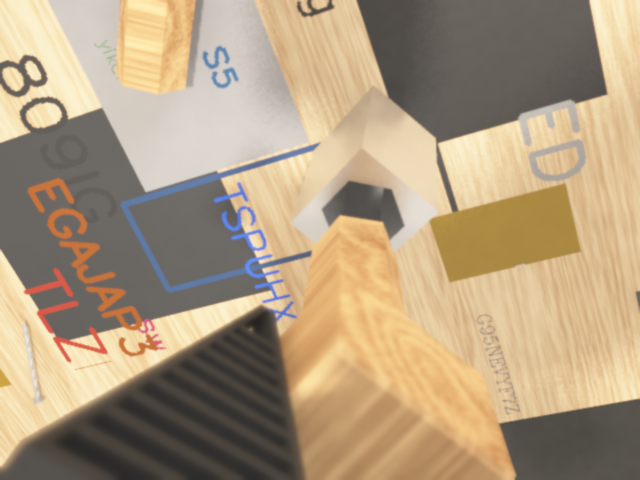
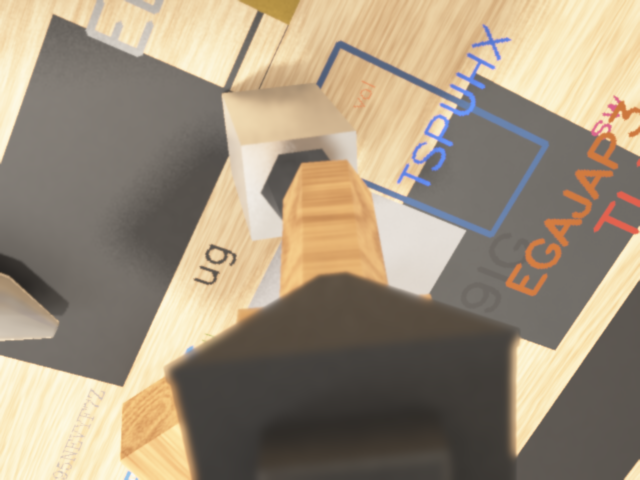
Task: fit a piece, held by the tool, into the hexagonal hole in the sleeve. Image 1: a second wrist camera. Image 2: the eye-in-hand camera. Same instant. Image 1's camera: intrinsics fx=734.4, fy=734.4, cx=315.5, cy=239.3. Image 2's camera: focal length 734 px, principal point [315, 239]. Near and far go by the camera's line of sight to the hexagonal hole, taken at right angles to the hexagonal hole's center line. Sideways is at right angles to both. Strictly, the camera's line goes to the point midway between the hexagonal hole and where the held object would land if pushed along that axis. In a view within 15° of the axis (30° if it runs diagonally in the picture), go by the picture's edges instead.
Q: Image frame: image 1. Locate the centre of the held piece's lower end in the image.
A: [355, 253]
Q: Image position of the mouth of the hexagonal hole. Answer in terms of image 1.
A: [363, 217]
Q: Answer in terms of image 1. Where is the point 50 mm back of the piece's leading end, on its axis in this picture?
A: [354, 330]
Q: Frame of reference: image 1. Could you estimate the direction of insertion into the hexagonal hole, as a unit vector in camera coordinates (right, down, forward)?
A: [0.12, -0.49, 0.86]
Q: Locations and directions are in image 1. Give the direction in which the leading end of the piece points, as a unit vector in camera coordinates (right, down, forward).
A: [0.05, -0.32, 0.95]
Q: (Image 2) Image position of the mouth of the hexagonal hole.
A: [303, 186]
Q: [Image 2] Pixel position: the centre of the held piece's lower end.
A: [327, 196]
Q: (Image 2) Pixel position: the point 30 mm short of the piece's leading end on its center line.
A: [331, 253]
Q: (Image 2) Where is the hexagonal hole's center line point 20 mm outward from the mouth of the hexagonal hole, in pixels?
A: [317, 214]
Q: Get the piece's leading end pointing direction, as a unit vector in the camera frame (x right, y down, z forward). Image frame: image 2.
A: [-0.02, -0.51, 0.86]
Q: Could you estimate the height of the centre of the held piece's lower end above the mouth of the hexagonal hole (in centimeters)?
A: 1.36 cm
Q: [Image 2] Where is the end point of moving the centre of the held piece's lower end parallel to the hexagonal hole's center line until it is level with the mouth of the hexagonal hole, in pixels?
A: [317, 178]
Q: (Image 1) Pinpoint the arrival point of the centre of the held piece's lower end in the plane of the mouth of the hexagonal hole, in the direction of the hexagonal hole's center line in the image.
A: [358, 230]
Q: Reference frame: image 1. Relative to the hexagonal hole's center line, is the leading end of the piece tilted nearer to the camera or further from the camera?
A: further
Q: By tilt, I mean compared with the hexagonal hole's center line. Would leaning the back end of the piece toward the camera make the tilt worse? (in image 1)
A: Yes
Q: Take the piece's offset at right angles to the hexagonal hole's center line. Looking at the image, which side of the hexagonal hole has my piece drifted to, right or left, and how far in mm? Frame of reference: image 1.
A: Left, 0.7 mm
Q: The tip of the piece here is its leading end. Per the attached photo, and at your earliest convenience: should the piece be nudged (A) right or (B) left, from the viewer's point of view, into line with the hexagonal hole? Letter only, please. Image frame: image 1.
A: A
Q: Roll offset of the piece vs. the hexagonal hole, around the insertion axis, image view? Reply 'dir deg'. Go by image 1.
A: ccw 2
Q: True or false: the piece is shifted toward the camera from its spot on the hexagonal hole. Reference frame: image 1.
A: False
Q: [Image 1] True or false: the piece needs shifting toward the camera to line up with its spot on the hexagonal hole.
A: True
